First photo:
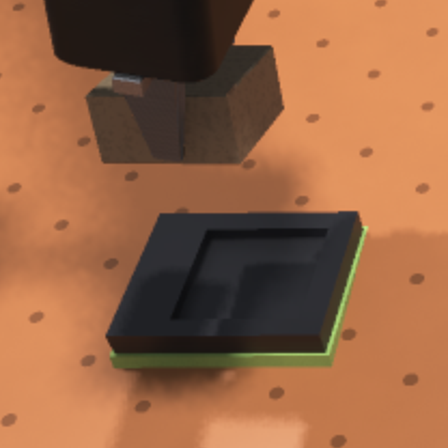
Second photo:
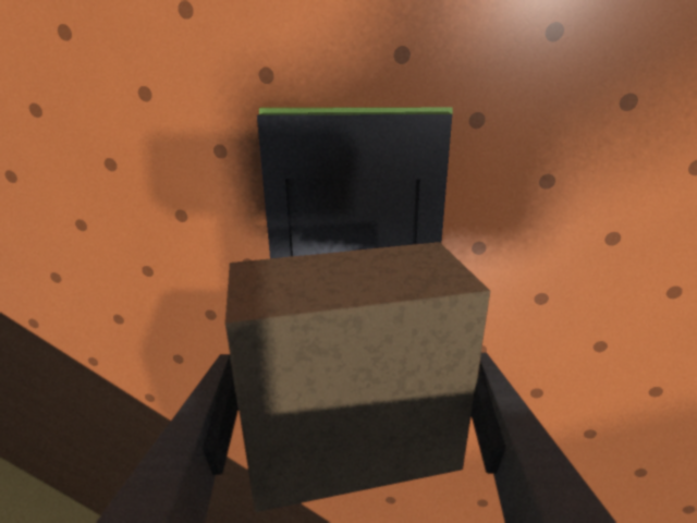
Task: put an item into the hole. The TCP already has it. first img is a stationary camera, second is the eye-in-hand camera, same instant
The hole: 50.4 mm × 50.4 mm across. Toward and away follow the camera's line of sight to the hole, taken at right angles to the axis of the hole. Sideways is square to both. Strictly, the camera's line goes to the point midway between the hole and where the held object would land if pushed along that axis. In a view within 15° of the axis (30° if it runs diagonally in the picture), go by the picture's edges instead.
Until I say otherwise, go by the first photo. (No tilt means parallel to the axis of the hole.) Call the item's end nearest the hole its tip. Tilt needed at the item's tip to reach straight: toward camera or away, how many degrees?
Away, 13°
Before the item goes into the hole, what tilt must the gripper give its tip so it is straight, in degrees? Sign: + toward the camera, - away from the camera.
-13°
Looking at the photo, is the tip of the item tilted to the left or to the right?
To the left.
